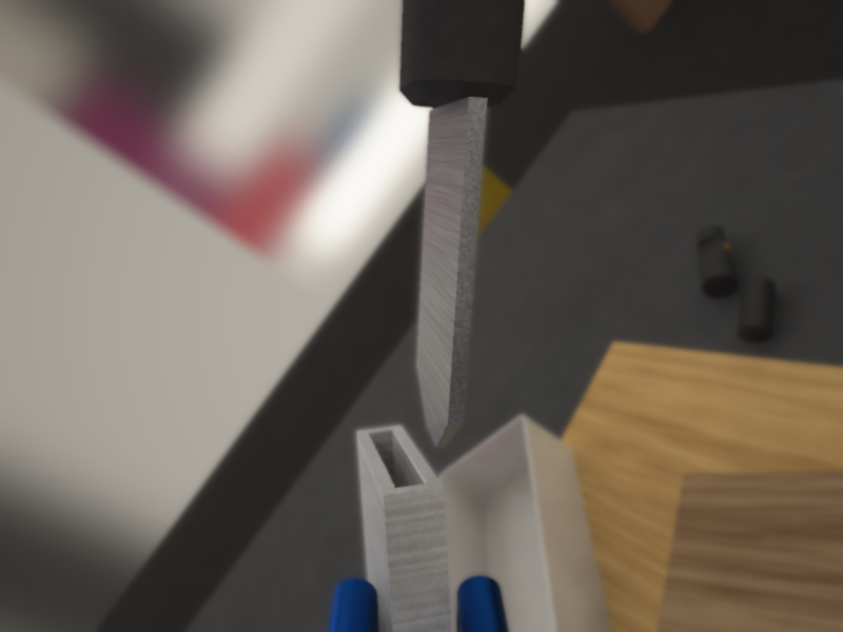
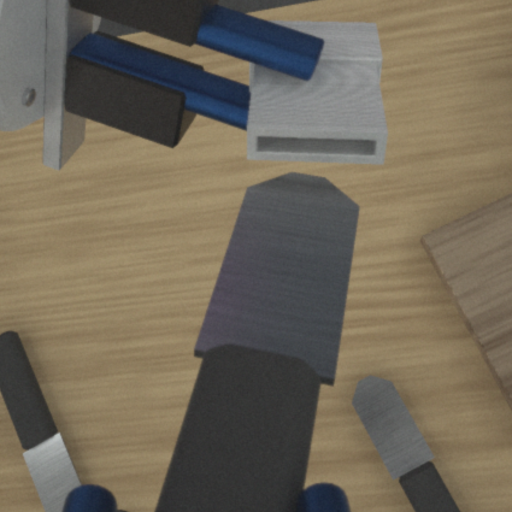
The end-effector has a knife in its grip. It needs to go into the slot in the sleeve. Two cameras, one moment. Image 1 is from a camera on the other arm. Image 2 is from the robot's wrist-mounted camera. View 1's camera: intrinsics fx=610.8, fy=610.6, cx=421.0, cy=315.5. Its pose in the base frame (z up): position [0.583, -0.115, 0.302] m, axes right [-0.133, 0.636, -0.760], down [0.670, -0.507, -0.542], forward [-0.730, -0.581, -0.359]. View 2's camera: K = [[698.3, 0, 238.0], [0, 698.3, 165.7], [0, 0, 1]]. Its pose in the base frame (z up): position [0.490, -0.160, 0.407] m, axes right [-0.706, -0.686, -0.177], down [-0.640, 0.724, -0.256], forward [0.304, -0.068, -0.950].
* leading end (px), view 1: (434, 437)
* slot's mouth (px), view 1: (393, 454)
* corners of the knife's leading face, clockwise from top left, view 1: (426, 427), (433, 427), (443, 448), (435, 448)
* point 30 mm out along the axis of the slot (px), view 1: (381, 266)
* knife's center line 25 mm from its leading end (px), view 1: (443, 283)
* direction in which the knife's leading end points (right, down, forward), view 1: [-0.05, 0.97, 0.25]
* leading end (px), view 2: (308, 176)
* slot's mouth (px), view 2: (315, 146)
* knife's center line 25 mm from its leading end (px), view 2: (288, 258)
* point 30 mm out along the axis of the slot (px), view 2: (317, 238)
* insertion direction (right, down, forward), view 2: [0.08, -0.59, 0.80]
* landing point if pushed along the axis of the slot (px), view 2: (308, 170)
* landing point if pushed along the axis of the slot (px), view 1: (435, 451)

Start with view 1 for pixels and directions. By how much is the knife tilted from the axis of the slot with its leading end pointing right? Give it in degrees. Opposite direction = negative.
-5.9

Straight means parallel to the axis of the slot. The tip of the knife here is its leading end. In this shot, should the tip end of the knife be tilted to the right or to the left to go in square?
It should be tilted to the right.

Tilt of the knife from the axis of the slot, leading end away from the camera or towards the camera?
away

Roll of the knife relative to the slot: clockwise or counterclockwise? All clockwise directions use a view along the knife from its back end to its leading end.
clockwise

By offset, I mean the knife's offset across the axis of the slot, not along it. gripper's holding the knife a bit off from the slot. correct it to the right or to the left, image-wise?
to the left

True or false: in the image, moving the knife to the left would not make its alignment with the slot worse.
True

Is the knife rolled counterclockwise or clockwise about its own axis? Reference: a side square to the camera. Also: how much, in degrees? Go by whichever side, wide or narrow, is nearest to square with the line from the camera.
13.4° counterclockwise

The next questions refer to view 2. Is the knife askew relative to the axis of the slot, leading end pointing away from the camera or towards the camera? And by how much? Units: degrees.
3.8° towards

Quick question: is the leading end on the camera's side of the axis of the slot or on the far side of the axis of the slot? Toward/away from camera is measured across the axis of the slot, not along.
far side

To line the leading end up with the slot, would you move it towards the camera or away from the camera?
towards
